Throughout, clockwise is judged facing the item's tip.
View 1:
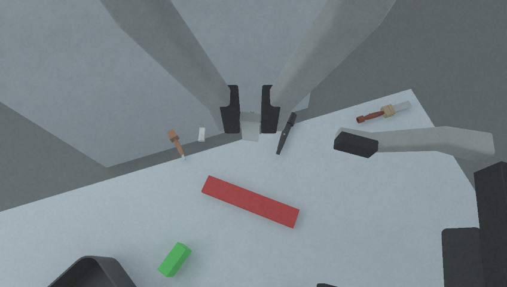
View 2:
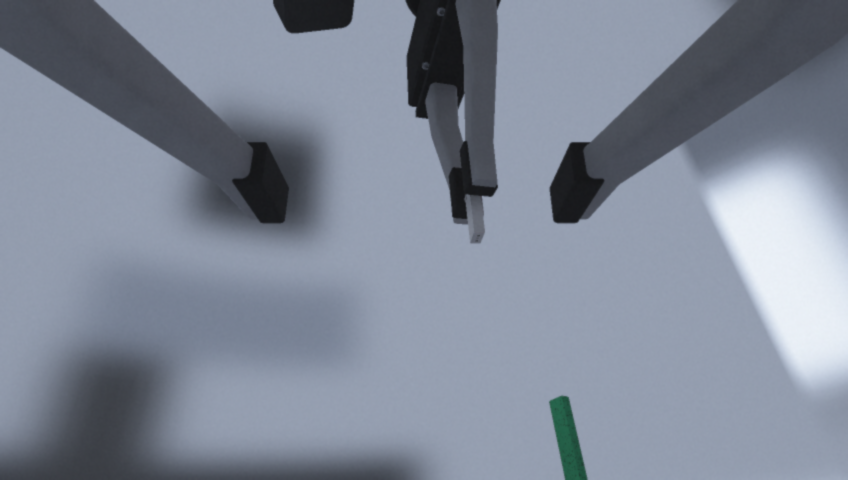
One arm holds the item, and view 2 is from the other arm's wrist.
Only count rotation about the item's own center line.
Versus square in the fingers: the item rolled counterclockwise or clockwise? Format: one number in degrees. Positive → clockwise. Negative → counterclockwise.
-7

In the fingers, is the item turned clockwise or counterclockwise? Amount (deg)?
counterclockwise, 7 deg

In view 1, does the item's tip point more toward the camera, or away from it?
away
